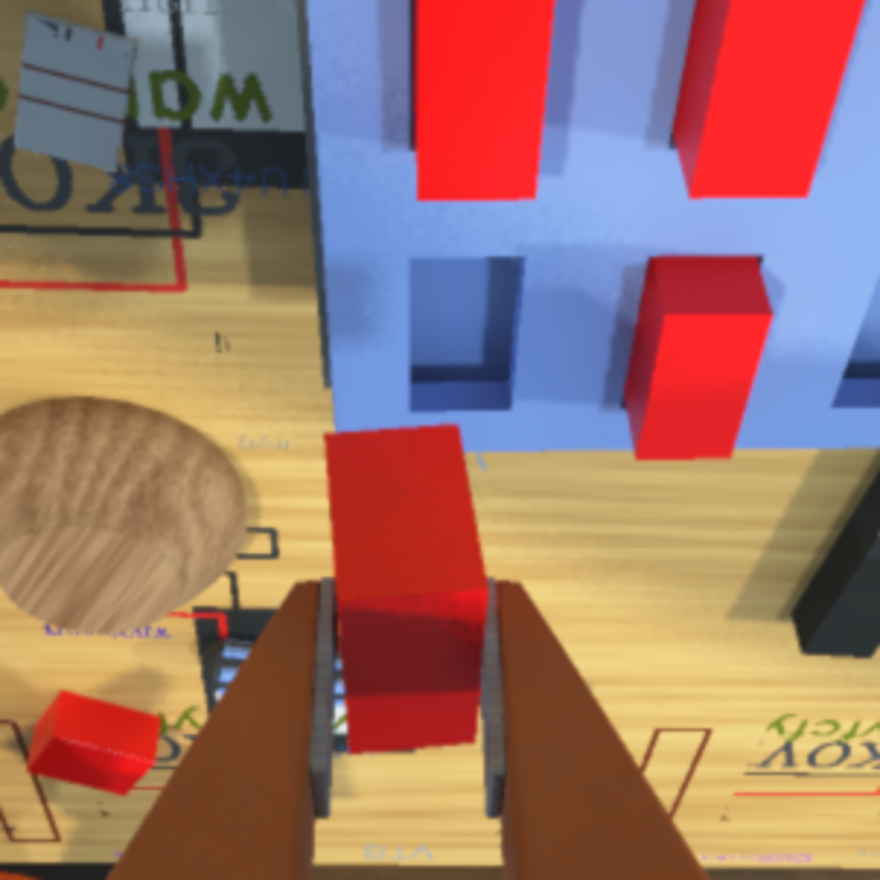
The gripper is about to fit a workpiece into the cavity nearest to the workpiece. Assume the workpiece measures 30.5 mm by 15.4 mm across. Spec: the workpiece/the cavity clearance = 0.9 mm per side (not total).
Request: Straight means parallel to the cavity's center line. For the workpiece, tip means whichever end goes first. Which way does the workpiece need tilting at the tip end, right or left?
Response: Right

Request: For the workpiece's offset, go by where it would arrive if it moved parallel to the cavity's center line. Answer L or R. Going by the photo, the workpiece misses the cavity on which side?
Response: L

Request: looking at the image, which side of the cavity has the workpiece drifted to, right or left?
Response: left

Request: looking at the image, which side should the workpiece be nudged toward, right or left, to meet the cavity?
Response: right

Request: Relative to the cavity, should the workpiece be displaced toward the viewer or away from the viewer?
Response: Away from the viewer

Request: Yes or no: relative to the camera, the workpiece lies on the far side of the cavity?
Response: No
